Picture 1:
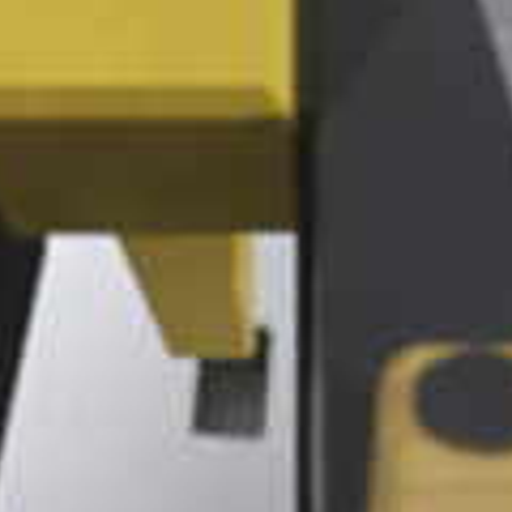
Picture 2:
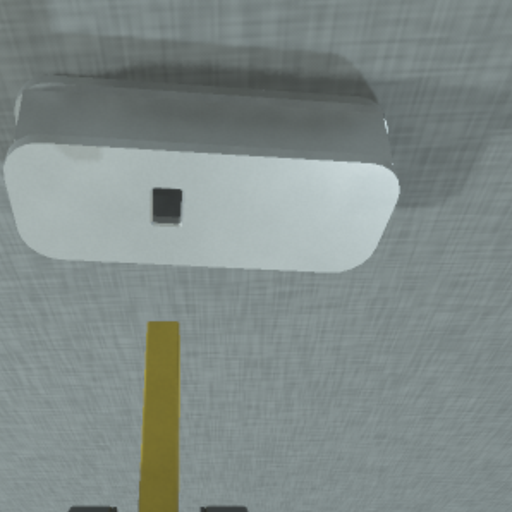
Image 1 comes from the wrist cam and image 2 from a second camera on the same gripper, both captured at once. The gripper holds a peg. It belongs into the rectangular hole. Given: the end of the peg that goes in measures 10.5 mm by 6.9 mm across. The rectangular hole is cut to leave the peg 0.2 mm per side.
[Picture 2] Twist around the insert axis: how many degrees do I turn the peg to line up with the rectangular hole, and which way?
4°, clockwise
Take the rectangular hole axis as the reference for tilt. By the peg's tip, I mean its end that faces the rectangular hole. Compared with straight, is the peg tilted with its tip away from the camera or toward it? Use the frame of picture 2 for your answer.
It's tilted with its tip away from the camera.
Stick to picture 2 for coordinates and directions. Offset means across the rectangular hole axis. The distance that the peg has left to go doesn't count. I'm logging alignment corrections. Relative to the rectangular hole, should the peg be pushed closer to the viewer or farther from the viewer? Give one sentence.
It should be pushed farther from the viewer.
